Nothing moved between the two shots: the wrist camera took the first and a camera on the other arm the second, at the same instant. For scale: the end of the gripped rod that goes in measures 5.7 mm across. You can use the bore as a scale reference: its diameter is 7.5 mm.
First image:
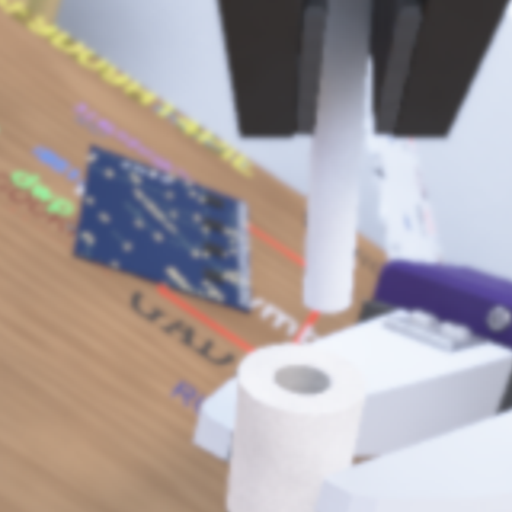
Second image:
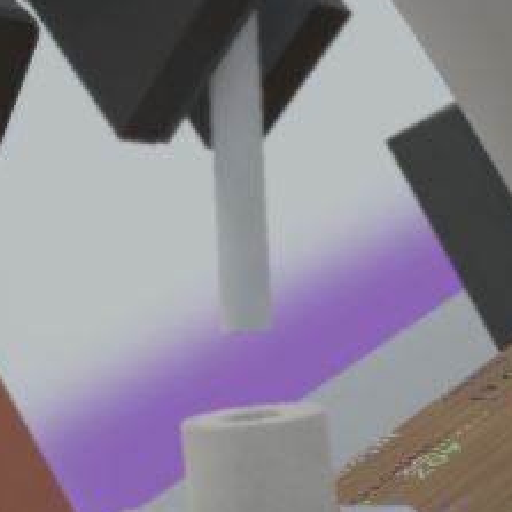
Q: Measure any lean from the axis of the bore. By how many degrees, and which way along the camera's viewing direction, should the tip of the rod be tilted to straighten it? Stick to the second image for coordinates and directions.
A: 4° away from the camera
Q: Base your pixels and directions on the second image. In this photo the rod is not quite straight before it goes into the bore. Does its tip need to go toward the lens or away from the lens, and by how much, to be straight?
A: Away from the lens, 4°
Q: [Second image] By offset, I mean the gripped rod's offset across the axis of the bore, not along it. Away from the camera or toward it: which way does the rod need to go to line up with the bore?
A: away
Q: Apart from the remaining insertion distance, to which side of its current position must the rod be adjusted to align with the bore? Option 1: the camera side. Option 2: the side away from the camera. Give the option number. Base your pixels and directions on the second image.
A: 2
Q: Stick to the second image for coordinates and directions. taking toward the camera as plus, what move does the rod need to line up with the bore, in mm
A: -3 mm
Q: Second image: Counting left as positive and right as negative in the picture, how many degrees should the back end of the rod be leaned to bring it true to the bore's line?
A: 3°
